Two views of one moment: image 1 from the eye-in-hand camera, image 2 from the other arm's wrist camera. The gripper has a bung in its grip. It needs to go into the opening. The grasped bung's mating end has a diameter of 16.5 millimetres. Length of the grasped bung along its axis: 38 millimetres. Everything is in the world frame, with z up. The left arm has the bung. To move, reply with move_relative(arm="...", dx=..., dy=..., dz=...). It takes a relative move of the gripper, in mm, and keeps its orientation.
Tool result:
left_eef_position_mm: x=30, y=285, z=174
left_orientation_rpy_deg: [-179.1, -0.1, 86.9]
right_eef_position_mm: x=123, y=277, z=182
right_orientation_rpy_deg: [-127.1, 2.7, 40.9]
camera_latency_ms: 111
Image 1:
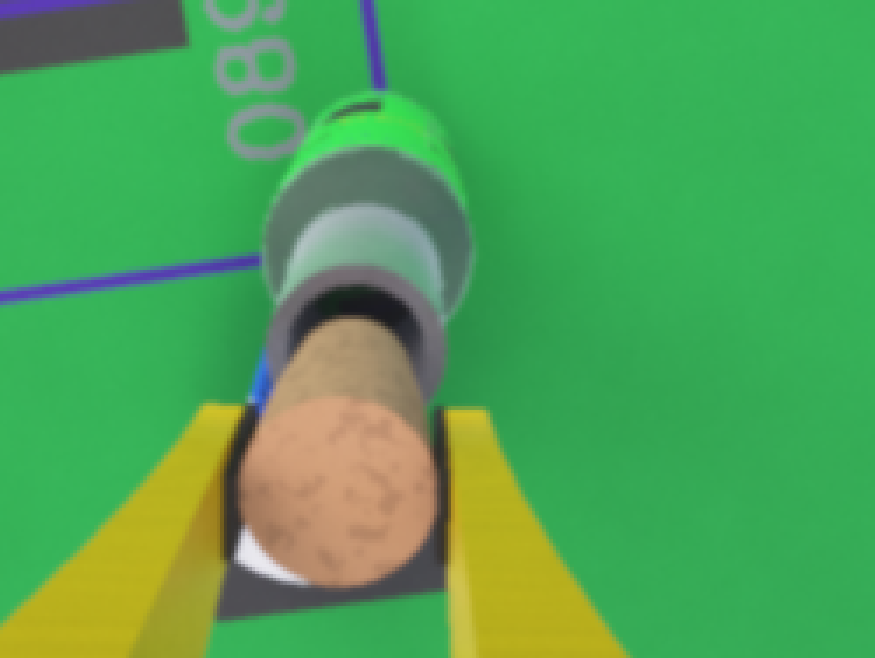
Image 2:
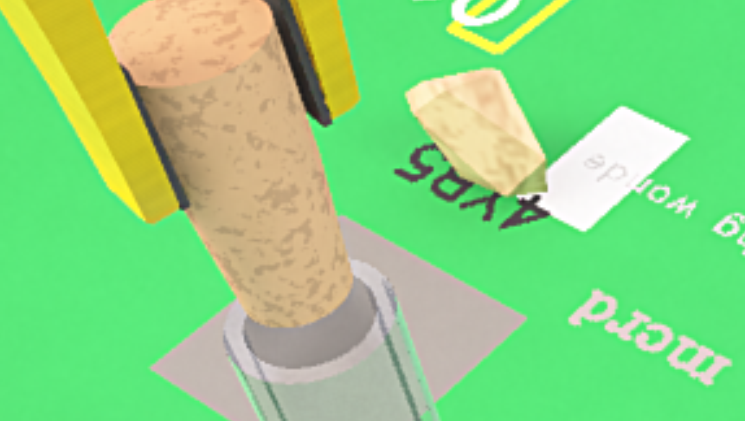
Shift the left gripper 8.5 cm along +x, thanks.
move_relative(arm="left", dx=85, dy=0, dz=0)
